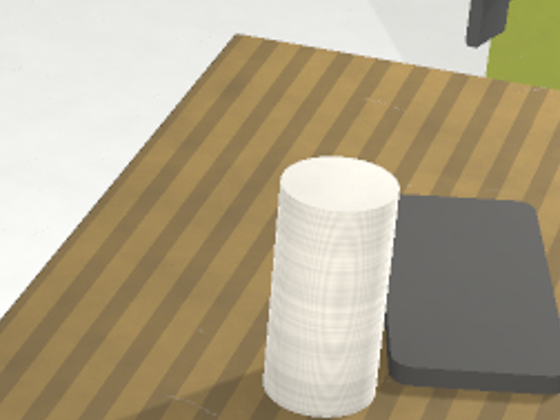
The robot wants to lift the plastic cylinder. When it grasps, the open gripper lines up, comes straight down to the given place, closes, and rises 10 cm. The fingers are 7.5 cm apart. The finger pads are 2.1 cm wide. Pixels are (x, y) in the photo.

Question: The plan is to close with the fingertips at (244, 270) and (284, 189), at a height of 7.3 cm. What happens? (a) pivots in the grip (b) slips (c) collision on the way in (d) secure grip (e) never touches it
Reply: b
